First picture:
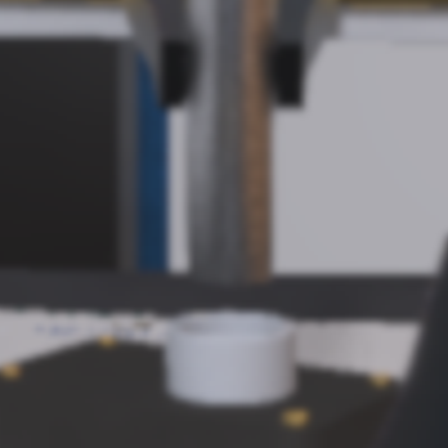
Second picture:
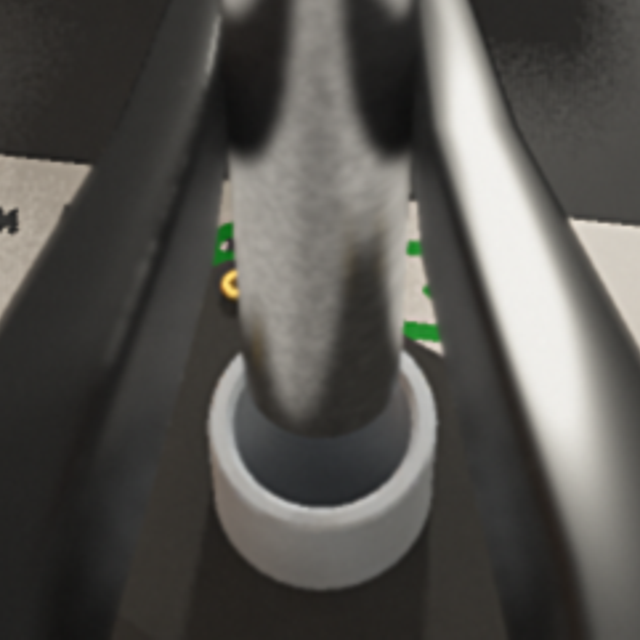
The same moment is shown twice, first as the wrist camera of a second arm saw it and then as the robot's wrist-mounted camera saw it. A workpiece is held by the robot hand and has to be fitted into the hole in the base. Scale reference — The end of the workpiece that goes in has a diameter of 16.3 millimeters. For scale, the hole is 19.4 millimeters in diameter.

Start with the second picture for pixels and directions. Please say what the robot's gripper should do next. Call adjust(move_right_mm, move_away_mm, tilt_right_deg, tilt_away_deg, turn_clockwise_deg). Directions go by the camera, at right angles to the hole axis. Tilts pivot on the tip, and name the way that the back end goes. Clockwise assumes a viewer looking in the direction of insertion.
adjust(0.0, -0.1, 0, 0, 0)
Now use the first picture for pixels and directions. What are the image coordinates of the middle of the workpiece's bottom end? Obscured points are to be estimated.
[230, 276]
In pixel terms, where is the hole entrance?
[230, 325]
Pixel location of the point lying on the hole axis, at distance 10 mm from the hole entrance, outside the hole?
[230, 273]
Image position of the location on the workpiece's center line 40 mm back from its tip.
[231, 62]
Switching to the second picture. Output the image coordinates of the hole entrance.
[322, 416]
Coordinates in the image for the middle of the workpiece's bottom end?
[322, 364]
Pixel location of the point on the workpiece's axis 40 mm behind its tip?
[319, 93]
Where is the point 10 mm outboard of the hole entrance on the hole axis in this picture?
[321, 362]
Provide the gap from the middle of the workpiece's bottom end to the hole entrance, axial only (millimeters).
9.4 mm
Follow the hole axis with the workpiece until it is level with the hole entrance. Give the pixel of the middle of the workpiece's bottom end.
[322, 415]
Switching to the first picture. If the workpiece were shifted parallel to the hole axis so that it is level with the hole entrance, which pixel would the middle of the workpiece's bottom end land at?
[230, 325]
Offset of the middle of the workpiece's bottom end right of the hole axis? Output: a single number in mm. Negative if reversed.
0.0
